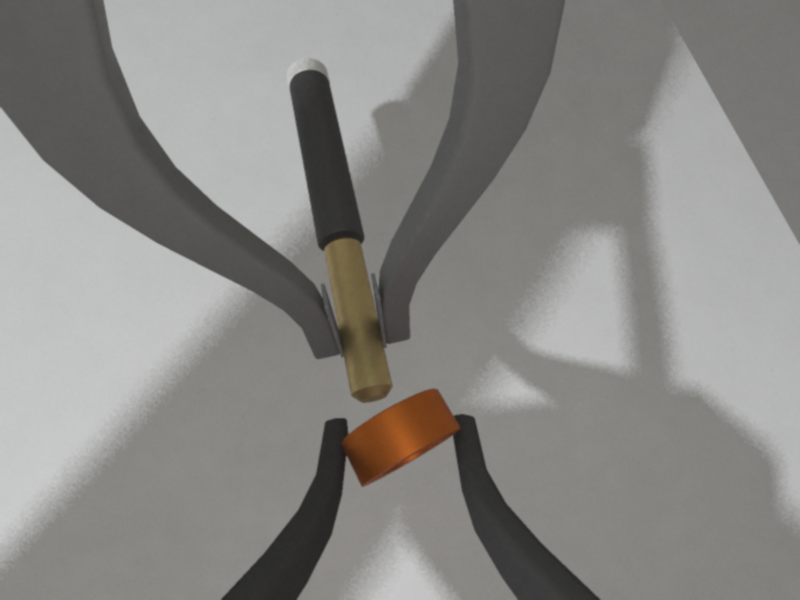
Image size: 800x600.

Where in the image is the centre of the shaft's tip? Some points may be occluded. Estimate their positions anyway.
(373, 398)
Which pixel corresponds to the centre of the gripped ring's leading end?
(390, 416)
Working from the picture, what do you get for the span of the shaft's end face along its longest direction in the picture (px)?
27 px
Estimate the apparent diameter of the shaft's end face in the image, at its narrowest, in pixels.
6 px
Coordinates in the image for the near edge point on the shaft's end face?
(372, 396)
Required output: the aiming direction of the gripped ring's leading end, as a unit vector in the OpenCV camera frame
[-0.48, -0.81, 0.34]
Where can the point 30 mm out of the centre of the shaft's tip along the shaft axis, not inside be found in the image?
(400, 528)
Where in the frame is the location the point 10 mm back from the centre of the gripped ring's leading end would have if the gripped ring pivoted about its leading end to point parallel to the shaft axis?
(399, 458)
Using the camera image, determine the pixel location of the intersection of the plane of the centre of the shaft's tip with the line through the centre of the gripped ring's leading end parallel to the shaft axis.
(385, 394)
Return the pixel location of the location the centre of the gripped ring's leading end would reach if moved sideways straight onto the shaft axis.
(378, 420)
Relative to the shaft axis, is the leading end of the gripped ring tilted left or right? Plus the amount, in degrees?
left, 16.1°
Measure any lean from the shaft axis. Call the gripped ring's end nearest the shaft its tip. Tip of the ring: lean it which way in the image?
Right
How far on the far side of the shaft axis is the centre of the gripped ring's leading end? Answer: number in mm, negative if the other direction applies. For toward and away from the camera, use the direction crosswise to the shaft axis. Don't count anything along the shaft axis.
-1.7
